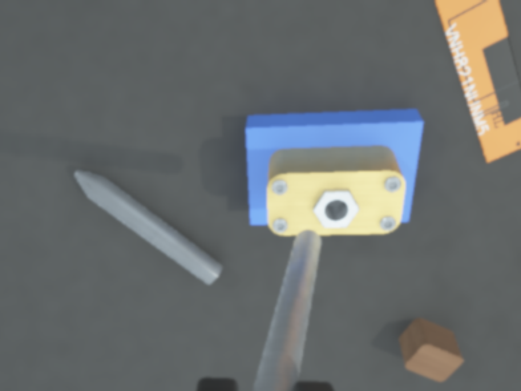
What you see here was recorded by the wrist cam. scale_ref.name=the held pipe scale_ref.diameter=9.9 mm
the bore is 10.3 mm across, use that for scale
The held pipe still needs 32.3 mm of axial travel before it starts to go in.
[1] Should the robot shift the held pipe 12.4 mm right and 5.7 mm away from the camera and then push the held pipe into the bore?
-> Not yet. Tilt the held pipe's rear end 5.1° right and 10.7° away from the camera, pivoting on its leading end. Then make that move, and push it straight in.
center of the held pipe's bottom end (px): (307, 241)
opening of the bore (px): (336, 210)
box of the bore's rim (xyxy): [324, 199, 348, 221]
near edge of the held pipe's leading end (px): (306, 229)
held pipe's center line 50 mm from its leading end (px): (294, 300)
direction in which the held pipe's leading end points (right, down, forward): [0.20, -0.48, 0.86]
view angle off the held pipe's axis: 21.3°
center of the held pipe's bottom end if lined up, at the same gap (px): (342, 250)
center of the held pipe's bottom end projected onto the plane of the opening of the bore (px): (305, 202)
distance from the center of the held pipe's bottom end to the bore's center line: 13.6 mm
